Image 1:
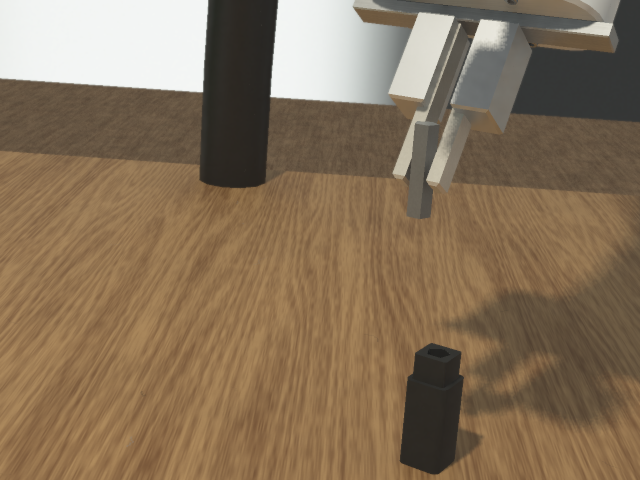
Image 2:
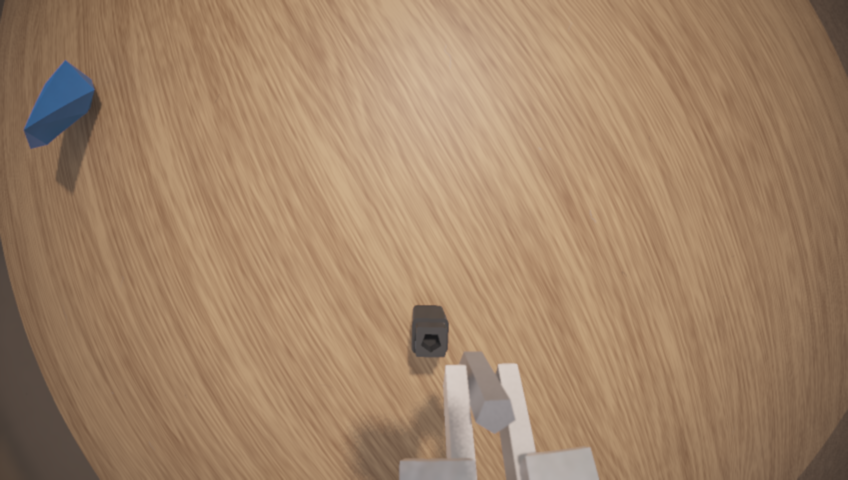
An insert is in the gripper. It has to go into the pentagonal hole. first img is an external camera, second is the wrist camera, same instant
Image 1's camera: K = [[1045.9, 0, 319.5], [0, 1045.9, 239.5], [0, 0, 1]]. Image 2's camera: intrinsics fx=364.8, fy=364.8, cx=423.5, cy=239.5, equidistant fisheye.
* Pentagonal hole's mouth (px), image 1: [438, 352]
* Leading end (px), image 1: [417, 215]
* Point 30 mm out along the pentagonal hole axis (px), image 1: [445, 281]
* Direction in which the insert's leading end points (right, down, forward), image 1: [-0.06, 0.96, 0.28]
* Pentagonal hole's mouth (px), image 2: [431, 342]
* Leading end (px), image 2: [472, 363]
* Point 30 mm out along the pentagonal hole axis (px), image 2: [434, 364]
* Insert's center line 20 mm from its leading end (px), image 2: [484, 388]
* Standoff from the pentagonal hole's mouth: 56.1 mm
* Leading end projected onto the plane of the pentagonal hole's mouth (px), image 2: [453, 323]
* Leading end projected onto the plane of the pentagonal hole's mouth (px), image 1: [404, 353]
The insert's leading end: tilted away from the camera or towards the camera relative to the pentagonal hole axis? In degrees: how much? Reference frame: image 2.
1 degree towards
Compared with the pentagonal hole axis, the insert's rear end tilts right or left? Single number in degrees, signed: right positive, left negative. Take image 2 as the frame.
0
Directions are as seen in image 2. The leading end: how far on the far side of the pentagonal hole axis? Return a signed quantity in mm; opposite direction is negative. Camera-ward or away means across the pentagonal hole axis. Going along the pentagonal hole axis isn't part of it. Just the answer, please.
-5.9
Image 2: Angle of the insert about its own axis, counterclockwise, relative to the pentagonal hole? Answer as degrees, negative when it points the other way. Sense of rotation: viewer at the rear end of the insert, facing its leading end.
1
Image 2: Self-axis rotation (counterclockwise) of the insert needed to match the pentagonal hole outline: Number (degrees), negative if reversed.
-1
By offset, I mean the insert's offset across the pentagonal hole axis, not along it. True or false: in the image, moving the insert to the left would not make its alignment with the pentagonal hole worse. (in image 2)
True
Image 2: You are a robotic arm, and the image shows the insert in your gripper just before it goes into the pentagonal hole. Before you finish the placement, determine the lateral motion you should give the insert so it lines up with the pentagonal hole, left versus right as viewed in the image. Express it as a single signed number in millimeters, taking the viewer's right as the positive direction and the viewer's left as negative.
-12.3 mm
